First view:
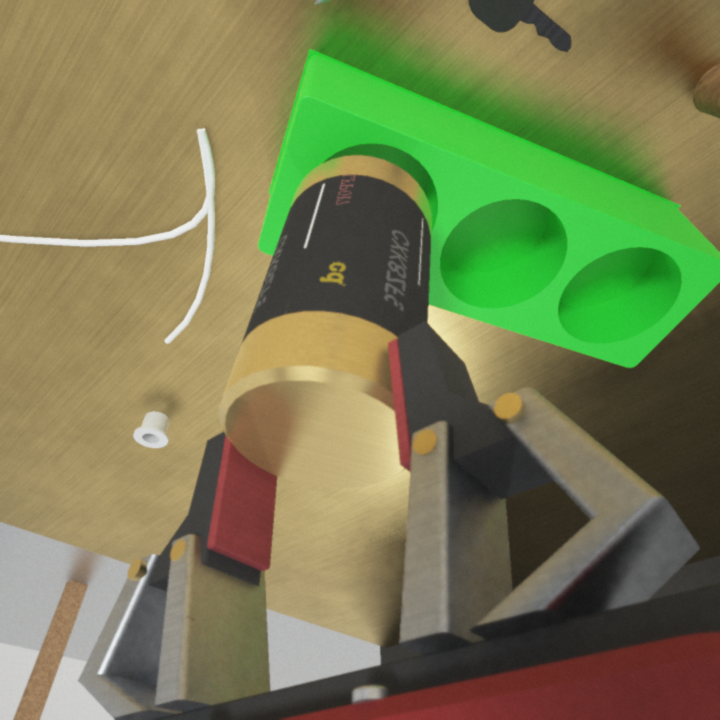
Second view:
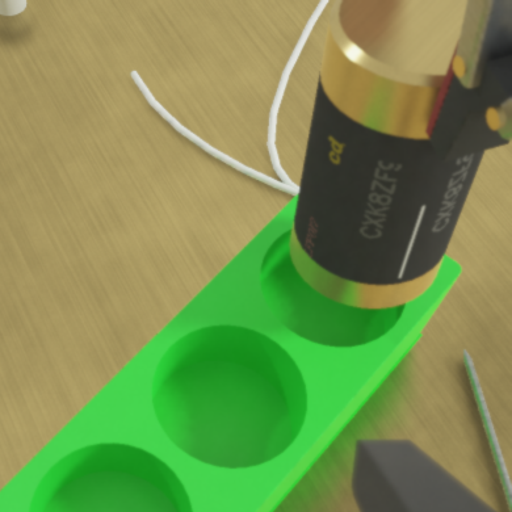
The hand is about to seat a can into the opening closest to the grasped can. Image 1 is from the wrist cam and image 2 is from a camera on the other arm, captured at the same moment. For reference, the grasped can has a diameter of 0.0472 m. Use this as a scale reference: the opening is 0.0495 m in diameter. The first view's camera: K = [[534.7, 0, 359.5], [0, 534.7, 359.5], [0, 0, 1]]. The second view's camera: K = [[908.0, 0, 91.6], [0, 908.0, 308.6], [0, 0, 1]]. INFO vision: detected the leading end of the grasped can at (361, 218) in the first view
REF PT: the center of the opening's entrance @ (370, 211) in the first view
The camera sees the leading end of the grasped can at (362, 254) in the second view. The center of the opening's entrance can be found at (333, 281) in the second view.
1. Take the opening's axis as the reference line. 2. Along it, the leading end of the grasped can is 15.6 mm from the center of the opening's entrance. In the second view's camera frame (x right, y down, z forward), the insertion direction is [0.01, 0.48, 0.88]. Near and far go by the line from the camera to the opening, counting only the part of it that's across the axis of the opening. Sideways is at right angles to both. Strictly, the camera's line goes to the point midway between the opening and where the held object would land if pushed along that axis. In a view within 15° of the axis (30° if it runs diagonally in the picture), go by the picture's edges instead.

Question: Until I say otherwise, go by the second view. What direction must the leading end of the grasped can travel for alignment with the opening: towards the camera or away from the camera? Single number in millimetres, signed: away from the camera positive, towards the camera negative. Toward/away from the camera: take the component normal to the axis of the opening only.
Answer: -4
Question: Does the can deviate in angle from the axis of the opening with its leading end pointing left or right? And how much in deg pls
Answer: 6° right
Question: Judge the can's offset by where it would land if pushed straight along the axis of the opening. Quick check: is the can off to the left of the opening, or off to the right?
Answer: It's off to the right.
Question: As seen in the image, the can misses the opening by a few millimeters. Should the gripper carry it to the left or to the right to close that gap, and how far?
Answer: To the left, 5 mm
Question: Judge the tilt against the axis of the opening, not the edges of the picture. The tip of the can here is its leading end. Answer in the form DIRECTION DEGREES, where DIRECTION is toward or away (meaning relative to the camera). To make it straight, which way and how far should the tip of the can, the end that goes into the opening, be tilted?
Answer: away 6
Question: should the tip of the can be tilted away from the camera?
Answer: yes
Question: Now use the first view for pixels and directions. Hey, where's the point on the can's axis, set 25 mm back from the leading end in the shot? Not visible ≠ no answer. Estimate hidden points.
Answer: (352, 264)
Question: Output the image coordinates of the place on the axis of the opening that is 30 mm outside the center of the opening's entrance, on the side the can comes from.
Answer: (373, 254)
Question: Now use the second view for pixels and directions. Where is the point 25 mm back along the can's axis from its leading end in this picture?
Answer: (377, 200)
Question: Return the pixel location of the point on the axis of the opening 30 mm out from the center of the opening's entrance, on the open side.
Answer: (354, 233)
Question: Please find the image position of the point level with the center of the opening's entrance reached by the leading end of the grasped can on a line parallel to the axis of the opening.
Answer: (350, 278)
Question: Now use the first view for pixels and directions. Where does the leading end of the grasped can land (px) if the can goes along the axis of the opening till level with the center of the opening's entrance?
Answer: (361, 197)
